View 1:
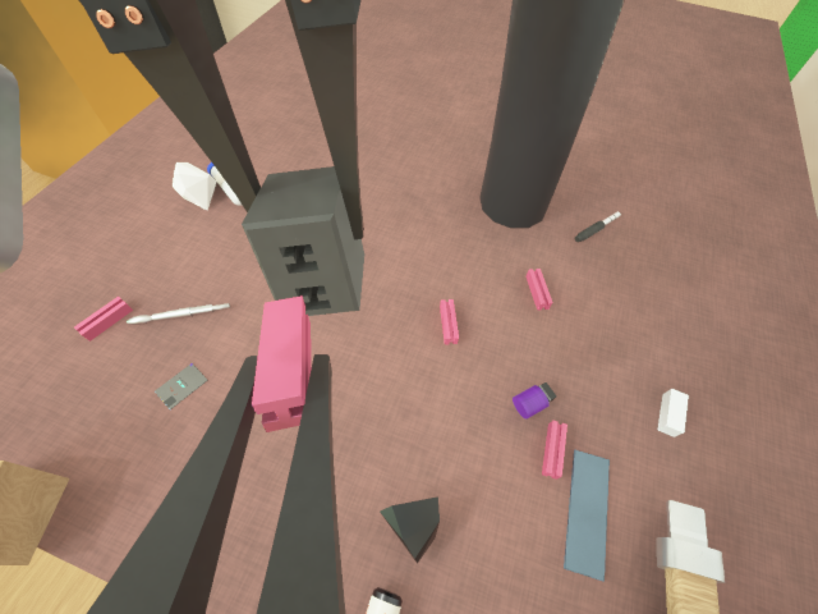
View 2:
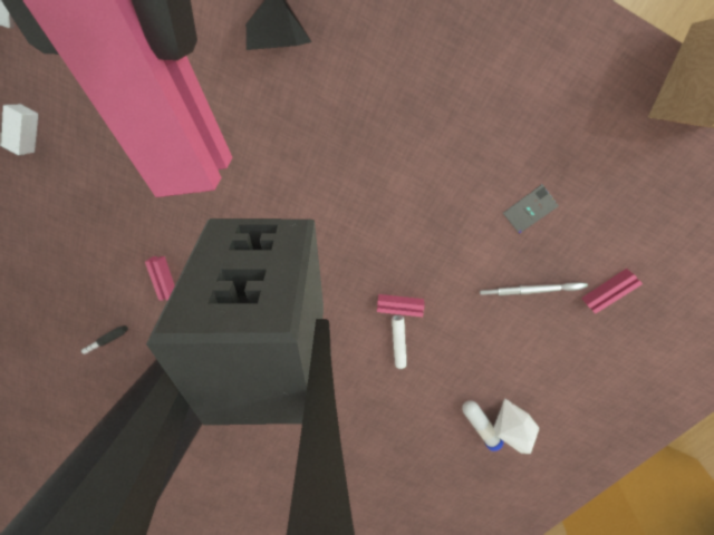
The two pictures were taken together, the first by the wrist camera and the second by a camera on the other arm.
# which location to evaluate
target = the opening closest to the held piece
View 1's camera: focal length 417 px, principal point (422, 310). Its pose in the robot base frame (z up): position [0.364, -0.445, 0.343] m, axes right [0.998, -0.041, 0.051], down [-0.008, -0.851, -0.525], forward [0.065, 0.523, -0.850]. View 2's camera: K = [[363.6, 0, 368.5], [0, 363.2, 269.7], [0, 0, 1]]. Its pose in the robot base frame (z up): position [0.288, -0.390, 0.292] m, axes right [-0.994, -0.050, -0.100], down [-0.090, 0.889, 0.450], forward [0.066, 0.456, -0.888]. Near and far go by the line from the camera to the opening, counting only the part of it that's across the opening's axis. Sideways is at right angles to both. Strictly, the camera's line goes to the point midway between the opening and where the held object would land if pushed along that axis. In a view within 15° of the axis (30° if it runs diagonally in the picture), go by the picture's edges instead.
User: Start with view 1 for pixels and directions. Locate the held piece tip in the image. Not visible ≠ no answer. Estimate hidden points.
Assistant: (288, 313)

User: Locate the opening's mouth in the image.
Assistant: (299, 259)

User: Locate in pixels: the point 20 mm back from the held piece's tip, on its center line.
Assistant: (286, 354)

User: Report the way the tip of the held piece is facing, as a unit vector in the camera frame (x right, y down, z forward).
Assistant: [-0.21, -0.61, 0.76]

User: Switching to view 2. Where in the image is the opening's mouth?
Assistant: (238, 285)

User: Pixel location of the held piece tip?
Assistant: (196, 177)

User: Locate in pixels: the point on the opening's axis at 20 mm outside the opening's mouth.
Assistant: (217, 223)

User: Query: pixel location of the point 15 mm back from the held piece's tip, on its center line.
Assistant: (154, 101)

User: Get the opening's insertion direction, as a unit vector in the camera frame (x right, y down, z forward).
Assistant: [-0.02, 0.72, 0.70]

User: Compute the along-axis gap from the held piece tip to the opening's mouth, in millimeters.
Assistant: 31

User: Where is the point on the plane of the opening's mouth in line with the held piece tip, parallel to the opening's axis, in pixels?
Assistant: (233, 284)

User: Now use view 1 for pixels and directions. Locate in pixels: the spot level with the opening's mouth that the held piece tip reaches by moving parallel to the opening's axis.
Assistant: (303, 259)

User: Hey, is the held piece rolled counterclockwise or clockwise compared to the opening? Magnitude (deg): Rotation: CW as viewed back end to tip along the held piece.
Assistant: 2° clockwise

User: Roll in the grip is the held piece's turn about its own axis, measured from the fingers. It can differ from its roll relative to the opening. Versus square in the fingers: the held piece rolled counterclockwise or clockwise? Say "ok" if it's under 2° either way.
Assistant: counterclockwise

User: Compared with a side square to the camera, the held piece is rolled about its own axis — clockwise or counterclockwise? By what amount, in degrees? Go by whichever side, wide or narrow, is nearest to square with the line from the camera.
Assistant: 17° counterclockwise

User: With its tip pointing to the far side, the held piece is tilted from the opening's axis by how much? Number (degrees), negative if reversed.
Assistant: 6

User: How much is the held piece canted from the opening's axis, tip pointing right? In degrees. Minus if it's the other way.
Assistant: -8
